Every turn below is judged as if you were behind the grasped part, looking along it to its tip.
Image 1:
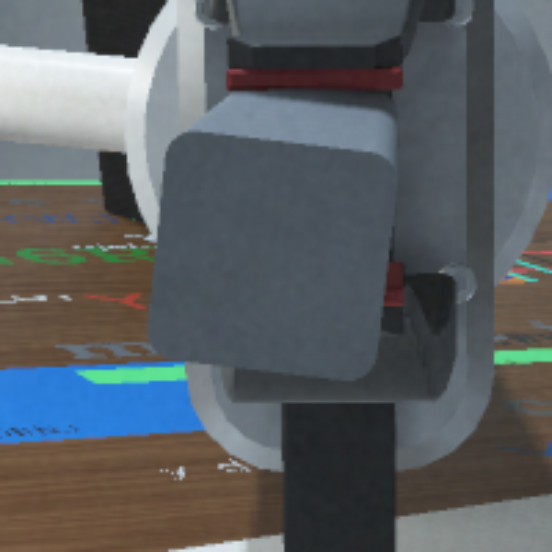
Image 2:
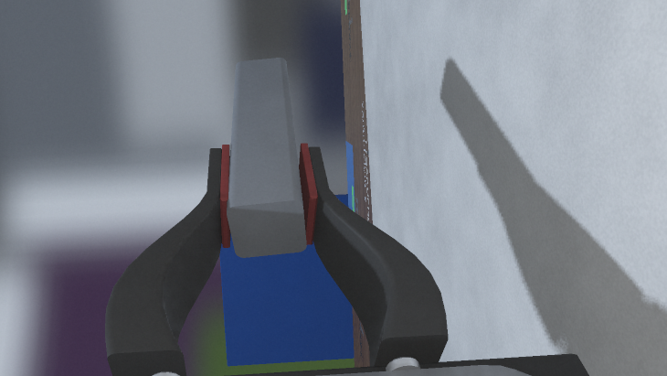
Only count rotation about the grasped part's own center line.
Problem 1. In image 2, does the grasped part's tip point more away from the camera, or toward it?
Away
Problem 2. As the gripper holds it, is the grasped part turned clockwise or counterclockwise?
Counterclockwise
